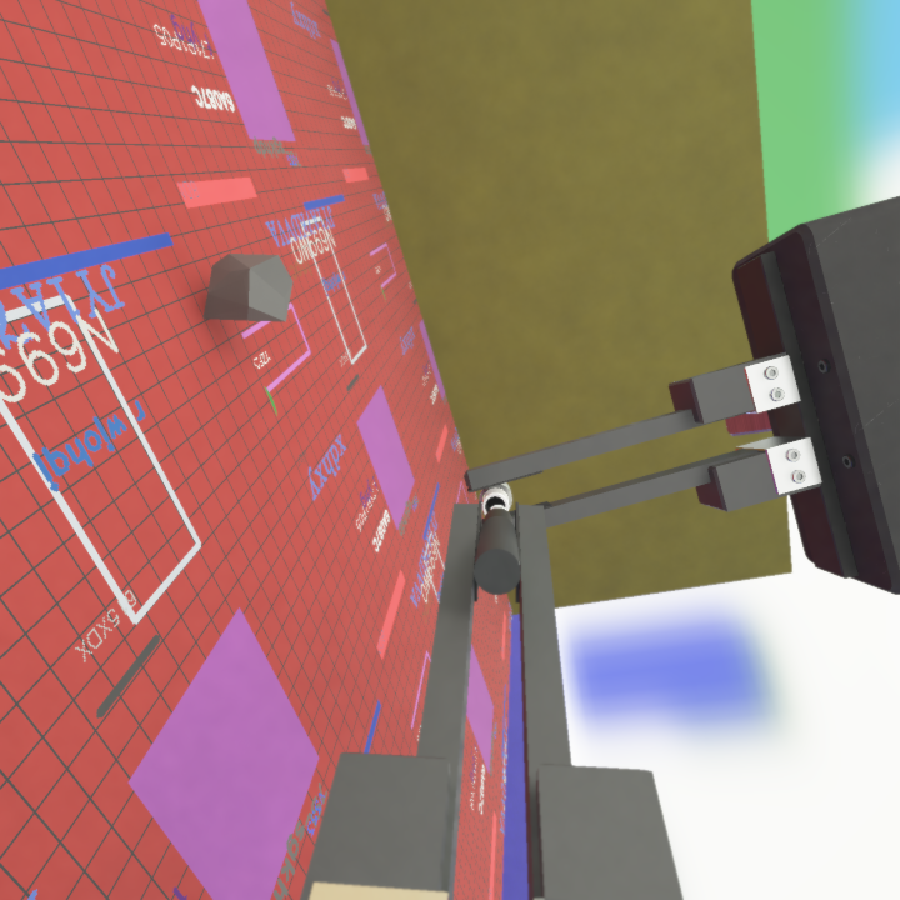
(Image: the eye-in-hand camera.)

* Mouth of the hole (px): [495, 506]
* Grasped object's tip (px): [498, 514]
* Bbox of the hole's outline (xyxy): [485, 497, 504, 516]
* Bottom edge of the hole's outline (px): [495, 516]
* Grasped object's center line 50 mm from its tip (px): [497, 544]
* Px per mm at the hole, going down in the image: 2.8
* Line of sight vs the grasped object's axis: 9°
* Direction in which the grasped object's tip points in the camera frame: [0.08, -0.06, 1.00]
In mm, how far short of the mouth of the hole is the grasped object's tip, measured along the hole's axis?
Hard to tell from nearly end-on: probably 11 to 34 mm. A side view would help.
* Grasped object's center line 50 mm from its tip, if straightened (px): [497, 544]
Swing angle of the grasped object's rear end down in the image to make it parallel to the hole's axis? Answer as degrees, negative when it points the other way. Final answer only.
0
